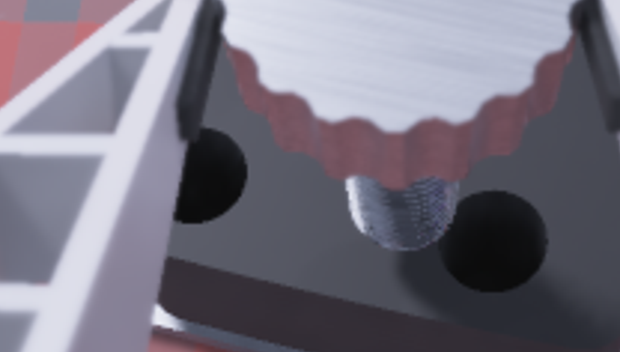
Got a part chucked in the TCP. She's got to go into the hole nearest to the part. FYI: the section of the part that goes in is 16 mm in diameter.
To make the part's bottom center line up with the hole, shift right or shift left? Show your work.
Bottom at (403, 203), hole at (492, 240)
Gap along the axis ≈ 10.8 mm
Pushed straight in, it lands at (408, 227)
Its miss has a component of 82.6 px left
Scale that way ≈ 6.46 px/mm
Offset = 82.6 / 6.46 = 12.8 mm
Final answer: right
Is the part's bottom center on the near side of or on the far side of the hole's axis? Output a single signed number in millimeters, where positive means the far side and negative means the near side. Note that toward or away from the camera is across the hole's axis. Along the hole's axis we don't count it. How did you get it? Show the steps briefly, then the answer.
Bottom at (403, 203), hole at (492, 240)
Gap along the axis ≈ 10.8 mm
Pushed straight in, it lands at (408, 227)
Its miss has a component of 22.6 px to the far side
Scale that way ≈ 6.03 px/mm
Offset = 22.6 / 6.03 = 3.7 mm
Final answer: 3.7
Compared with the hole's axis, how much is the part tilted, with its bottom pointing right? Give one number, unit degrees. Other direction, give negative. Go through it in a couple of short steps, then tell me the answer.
Bottom at (403, 203)
50 mm back along its center line: (400, 56)
If it were straight, that would be at (374, 49)
The difference has a component of 25.1 px right
At about 8.64 px/mm, that's 25.1 / 8.64 = 2.9 mm
Its rear end leans asin(2.9 / 50) = 3° that way, so its bottom points left
Final answer: -3
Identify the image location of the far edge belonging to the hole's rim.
(486, 190)
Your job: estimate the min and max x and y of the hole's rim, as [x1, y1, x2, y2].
[438, 190, 547, 292]
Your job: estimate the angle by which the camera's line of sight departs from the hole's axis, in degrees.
19°
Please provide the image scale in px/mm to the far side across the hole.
6.1
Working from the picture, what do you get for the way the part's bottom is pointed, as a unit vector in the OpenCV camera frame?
[0.03, 0.54, 0.84]
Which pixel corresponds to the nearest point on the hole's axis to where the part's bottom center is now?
(492, 216)
